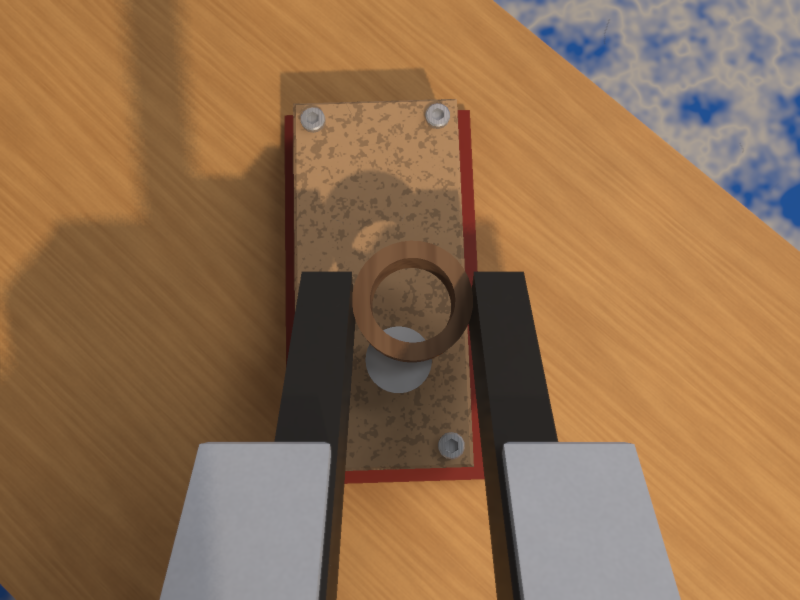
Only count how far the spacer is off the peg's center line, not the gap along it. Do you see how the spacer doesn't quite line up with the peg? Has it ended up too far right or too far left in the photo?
It's ended up too far right.
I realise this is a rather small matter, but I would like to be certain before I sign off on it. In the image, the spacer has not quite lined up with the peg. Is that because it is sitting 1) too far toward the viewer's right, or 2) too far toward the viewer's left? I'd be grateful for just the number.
1
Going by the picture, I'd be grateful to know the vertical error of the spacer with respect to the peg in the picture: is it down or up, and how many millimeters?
Up, 11.9 mm
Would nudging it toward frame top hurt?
Yes
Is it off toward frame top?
Yes
